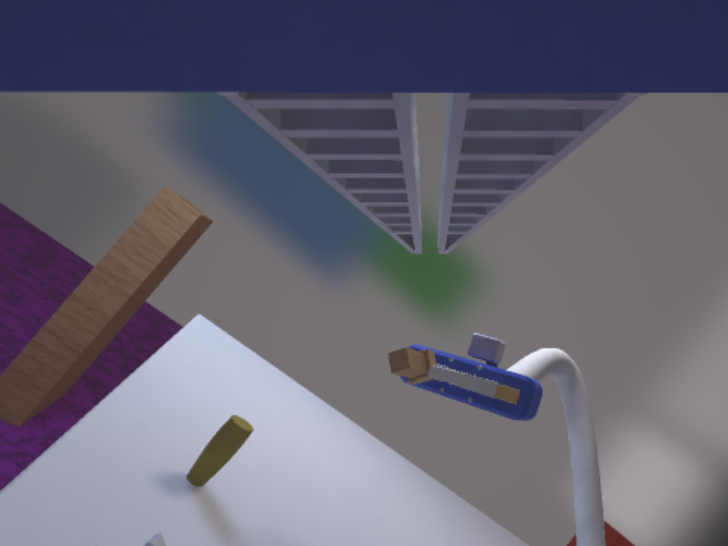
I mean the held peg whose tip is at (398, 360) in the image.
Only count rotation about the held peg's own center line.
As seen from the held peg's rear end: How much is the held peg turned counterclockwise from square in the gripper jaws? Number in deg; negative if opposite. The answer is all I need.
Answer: -30.8
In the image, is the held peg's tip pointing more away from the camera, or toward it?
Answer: Toward
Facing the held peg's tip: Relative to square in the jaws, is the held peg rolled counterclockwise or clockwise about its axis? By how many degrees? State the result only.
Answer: Counterclockwise, 30.8°
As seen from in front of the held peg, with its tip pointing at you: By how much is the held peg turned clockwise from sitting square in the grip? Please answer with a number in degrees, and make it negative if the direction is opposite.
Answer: -30.8
